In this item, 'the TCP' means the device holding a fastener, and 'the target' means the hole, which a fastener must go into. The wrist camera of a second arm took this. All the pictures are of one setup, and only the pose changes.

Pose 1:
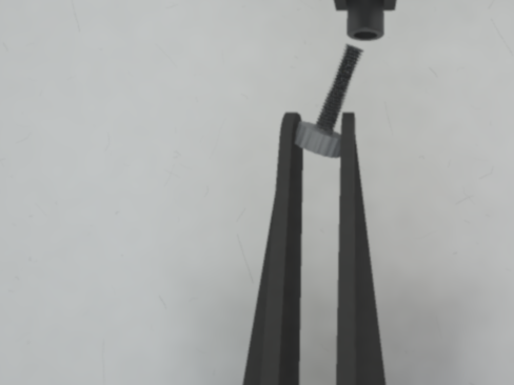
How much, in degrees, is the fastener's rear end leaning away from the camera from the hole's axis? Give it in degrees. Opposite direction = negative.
13
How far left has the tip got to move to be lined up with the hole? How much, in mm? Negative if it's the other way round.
-3
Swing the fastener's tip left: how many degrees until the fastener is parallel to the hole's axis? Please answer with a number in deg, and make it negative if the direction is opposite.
21
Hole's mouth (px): [365, 35]
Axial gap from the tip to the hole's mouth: 3 mm

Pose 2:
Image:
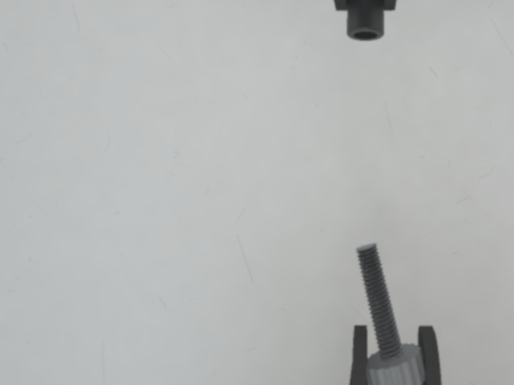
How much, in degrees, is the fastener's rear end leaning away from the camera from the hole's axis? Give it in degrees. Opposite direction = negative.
-5
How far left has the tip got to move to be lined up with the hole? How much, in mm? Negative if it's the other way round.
0
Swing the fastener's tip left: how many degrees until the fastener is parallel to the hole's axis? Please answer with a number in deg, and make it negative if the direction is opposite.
-14
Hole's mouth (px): [365, 35]
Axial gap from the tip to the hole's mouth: 57 mm

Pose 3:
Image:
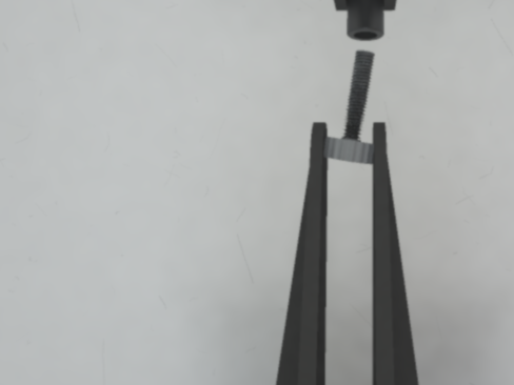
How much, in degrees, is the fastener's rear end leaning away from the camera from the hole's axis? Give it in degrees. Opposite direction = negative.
4
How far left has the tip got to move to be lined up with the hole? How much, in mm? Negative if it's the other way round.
0
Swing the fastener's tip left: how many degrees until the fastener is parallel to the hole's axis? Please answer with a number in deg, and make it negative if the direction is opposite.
9
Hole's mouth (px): [365, 35]
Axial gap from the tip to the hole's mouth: 4 mm

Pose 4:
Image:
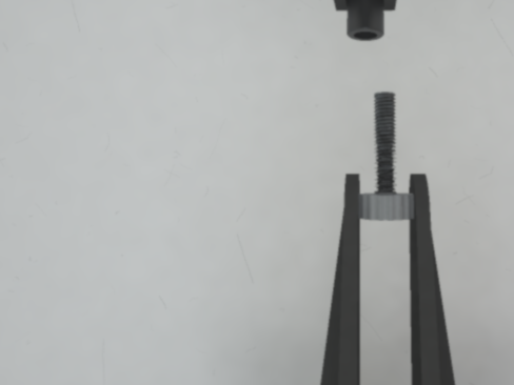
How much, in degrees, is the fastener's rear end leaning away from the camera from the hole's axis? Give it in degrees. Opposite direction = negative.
0
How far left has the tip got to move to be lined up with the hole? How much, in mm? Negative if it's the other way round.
5
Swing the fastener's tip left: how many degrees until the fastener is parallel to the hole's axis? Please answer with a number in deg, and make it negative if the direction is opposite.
0
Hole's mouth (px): [365, 35]
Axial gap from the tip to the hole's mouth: 18 mm

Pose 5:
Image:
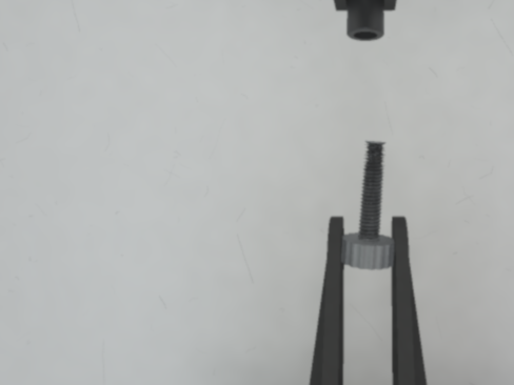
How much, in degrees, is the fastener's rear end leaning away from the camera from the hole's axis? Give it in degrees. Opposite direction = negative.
5
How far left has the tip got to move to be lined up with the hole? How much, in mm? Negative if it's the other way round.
3
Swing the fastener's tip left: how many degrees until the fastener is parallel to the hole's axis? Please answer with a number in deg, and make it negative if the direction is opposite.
4
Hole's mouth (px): [365, 35]
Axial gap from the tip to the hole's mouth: 30 mm

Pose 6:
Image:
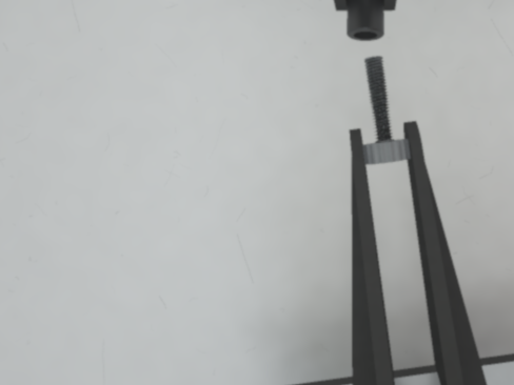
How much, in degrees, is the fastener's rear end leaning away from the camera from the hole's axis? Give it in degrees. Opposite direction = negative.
6
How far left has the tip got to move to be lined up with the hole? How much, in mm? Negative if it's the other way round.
2
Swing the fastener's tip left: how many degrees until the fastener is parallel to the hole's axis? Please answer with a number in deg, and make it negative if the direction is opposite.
-8
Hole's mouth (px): [365, 35]
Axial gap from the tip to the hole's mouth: 4 mm

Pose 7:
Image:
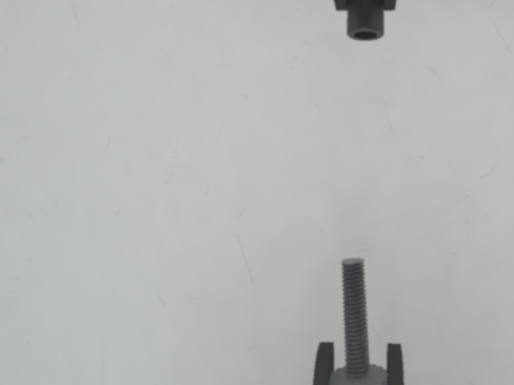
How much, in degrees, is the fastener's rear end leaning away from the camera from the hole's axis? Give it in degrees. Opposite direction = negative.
-2
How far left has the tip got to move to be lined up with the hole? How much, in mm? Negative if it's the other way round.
-3
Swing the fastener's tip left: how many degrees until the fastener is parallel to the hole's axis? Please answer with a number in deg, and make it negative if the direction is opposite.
-3
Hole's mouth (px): [365, 35]
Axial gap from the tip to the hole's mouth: 60 mm

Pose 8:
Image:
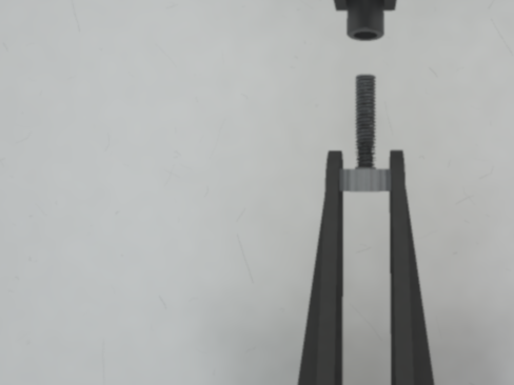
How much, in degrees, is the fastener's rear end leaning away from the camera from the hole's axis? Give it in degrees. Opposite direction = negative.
0
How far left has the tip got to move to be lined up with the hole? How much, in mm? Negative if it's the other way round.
0
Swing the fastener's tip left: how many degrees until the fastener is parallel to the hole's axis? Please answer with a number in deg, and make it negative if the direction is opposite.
0
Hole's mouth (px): [365, 35]
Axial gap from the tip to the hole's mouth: 12 mm
